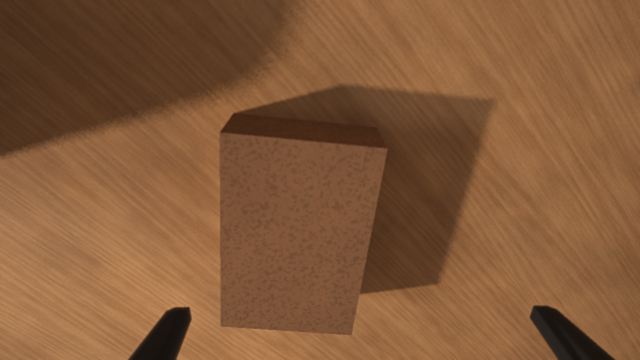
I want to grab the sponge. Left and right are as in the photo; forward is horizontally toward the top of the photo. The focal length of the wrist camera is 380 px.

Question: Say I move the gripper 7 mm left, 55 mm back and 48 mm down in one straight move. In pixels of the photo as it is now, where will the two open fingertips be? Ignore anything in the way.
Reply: (227, 328) and (424, 327)

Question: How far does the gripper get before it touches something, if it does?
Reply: All the way
